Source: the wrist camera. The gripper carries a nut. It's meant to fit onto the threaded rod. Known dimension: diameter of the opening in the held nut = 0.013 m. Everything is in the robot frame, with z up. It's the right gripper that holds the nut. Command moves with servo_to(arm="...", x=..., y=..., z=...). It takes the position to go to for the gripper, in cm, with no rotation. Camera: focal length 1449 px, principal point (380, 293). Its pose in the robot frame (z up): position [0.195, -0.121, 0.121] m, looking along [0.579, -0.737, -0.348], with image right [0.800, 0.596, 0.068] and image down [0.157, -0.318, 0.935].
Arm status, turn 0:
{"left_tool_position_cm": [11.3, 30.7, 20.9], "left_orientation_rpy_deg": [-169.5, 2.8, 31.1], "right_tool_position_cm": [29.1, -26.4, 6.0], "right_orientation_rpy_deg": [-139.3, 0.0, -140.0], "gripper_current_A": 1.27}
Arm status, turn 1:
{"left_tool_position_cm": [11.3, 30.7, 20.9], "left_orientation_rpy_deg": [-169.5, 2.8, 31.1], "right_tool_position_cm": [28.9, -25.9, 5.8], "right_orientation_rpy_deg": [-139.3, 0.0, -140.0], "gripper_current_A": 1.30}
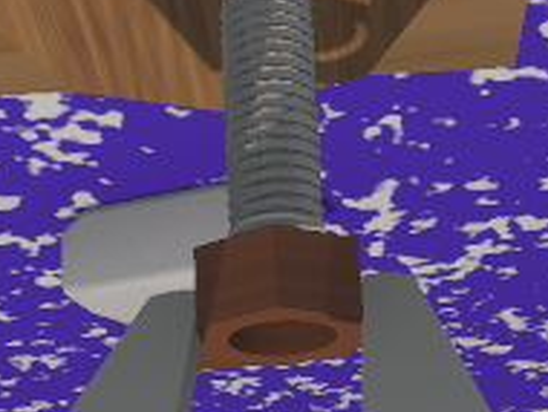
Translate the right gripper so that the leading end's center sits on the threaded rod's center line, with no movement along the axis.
servo_to(arm="right", x=28.9, y=-25.9, z=5.8)
